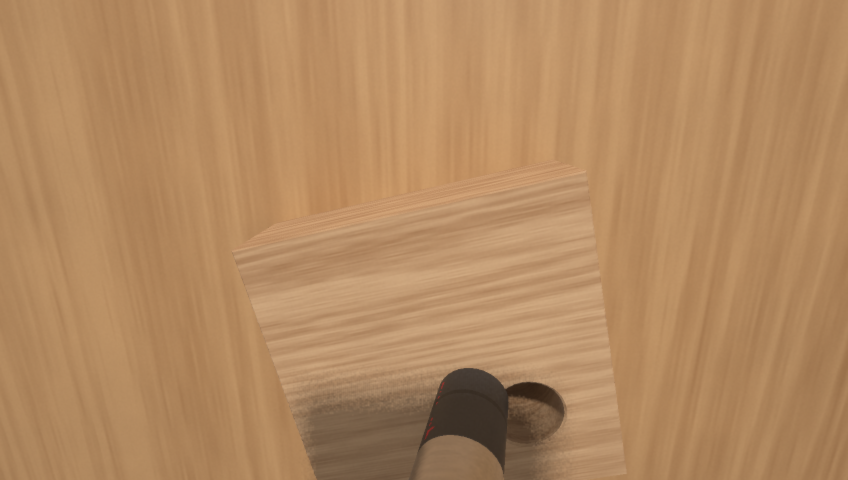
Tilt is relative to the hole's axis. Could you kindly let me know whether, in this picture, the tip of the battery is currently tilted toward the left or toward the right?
The tip is tilted toward the right.
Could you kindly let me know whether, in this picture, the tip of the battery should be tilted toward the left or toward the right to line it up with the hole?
The tip should be tilted toward the left.
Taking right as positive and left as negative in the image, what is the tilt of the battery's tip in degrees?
11°
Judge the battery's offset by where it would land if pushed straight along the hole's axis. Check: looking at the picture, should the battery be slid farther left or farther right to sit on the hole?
Farther right
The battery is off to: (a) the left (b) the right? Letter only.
a
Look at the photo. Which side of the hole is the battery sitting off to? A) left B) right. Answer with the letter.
A
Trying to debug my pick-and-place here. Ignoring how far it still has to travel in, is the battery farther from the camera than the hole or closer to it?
Closer
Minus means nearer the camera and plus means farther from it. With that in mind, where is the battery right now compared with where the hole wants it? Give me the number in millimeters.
-9.2 mm
